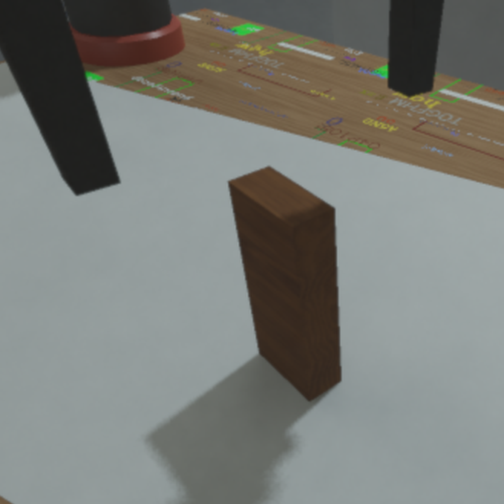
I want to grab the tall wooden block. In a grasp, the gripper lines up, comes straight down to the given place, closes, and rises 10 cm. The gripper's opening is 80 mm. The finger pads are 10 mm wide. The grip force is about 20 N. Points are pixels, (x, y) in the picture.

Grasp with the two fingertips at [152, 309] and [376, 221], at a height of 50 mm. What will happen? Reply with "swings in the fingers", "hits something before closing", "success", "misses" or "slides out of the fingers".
success
